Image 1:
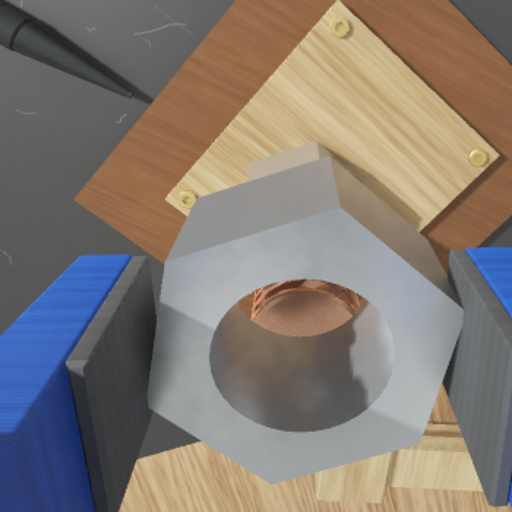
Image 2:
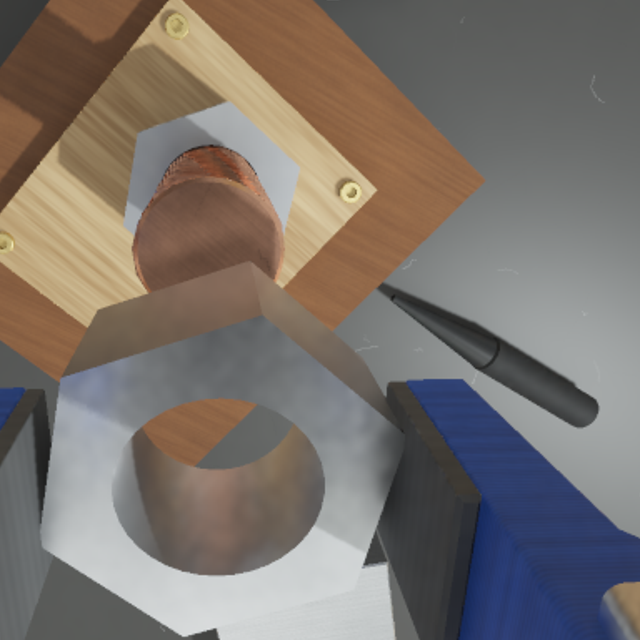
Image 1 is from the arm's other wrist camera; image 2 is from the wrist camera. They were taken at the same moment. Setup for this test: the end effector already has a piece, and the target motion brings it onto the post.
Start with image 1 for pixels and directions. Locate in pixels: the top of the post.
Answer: x=306, y=342
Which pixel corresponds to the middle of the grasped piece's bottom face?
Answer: x=301, y=276
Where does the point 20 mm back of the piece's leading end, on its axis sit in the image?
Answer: x=302, y=357
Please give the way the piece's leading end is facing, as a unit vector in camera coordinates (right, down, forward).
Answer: [-0.03, -0.31, 0.95]
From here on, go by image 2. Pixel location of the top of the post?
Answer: x=209, y=253
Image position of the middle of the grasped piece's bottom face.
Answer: x=217, y=400
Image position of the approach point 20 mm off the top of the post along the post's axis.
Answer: x=208, y=298
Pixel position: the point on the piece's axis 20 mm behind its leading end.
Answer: x=218, y=490
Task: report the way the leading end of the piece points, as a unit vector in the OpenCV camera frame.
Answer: [-0.03, -0.31, 0.95]
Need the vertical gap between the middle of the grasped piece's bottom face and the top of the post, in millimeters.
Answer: 8.8 mm
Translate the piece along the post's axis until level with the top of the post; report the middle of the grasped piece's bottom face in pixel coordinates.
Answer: x=217, y=373
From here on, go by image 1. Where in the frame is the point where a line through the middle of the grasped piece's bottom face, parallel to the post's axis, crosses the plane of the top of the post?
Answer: x=300, y=251
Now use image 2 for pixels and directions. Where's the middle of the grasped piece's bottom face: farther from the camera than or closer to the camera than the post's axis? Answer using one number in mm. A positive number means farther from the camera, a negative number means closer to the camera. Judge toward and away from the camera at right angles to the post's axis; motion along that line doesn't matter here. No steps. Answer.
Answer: 20.3
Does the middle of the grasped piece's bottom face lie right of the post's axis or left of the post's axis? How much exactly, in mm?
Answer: right, 1.2 mm
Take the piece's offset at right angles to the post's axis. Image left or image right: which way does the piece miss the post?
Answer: Image right
